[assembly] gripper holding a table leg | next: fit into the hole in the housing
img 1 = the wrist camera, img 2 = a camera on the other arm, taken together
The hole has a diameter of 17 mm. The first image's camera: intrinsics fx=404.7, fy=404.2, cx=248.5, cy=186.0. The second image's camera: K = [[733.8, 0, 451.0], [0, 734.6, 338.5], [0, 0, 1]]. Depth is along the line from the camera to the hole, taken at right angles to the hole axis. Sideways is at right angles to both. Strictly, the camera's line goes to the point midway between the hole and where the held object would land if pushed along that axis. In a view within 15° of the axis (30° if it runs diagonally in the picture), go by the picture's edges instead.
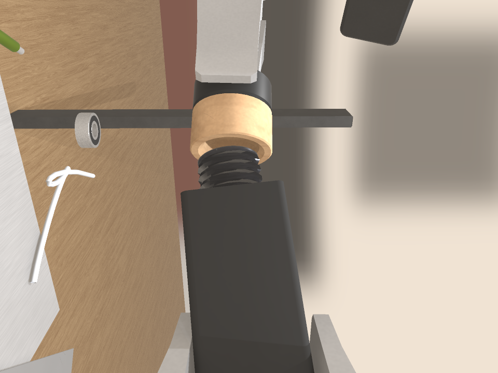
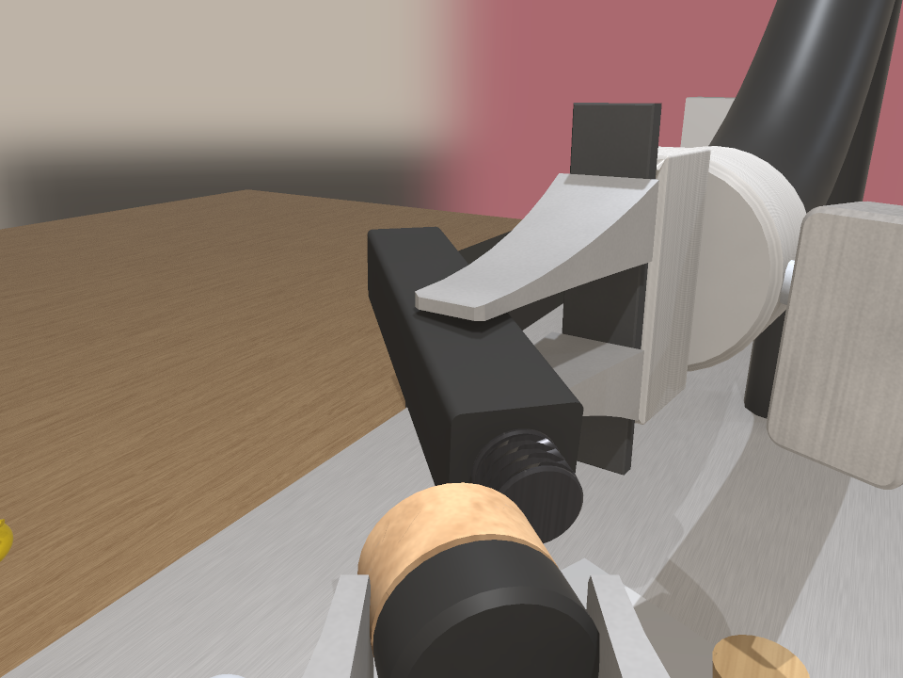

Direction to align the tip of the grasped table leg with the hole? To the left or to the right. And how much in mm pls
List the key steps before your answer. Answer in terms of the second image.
Leading end at (538, 509), hole at (447, 562)
Gap along the axis ≈ 10.1 mm
Pushed straight in, it lands at (563, 546)
Its miss has a component of 109.9 px to the right
Scale that way ≈ 7.14 px/mm
Offset = 109.9 / 7.14 = 15.4 mm
Answer: Left, 15.4 mm

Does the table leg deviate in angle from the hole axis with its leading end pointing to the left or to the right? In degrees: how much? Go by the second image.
Left, 4 degrees

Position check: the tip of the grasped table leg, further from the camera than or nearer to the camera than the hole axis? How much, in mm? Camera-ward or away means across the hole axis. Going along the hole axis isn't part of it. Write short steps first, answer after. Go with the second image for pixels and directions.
The second image: leading end at (538, 509), hole at (447, 562)
The first image: leading end at (227, 159), hole at (231, 152)
Let g be the gap along the axis, d the offset away from the second image's camera, and s the offset to the right in the second image
s ≈ 15.4 mm
In the second image it looks 1.5 mm out along the axis: 0.61 g - 0.79 d + 0.09 s = 1.5
In the first image it looks 1.6 mm out along the axis: 0.9 g - 0.18 d - 0.4 s = 1.6
Solving: g = 10.2 mm, d = 7.7 mm
Answer: Further, 7.7 mm

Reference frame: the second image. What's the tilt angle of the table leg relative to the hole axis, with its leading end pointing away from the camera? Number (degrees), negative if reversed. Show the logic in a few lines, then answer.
Leading end at (538, 509)
50 mm back along its center line: (458, 362)
If it were straight, that would be at (456, 391)
The difference has a component of 25.1 px nearer to the camera
At about 4.17 px/mm, that's 25.1 / 4.17 = 6.0 mm
Its tail end leans asin(6.0 / 50) = 7° that way, so its leading end points further from the camera
Answer: +7
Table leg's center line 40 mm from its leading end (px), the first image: (247, 323)
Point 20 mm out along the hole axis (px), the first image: (229, 216)
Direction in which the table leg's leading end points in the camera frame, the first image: [-0.13, -0.93, 0.36]
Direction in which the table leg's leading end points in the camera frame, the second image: [0.24, 0.43, -0.87]
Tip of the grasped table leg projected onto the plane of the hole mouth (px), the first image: (228, 123)

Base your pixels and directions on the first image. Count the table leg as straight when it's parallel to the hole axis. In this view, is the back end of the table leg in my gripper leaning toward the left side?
No

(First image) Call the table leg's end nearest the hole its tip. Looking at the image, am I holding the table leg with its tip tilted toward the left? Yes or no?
Yes
